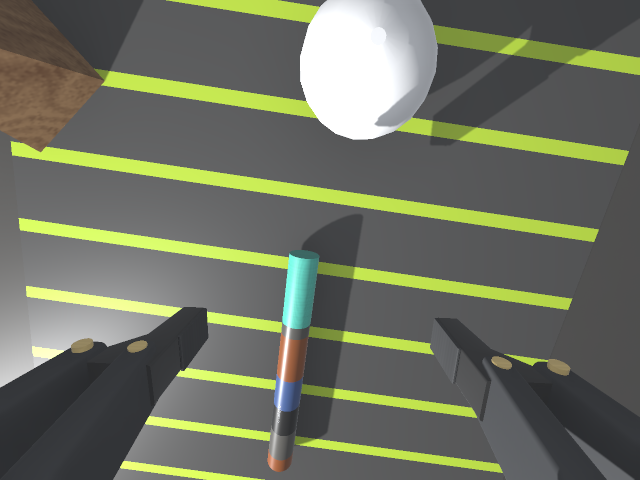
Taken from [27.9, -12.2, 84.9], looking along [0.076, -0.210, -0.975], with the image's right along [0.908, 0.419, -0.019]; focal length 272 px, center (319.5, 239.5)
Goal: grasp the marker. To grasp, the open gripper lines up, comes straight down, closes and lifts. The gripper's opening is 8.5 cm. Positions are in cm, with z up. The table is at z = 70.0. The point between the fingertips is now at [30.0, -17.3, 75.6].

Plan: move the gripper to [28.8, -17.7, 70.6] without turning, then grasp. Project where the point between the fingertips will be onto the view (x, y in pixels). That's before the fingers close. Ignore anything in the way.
[298, 277]

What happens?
It's held firmly, and lifts cleanly.

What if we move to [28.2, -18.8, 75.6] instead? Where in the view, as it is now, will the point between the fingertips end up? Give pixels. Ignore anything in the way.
[260, 339]

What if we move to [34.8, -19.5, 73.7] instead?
[391, 382]

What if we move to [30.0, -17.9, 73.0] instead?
[315, 307]

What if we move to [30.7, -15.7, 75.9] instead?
[356, 302]
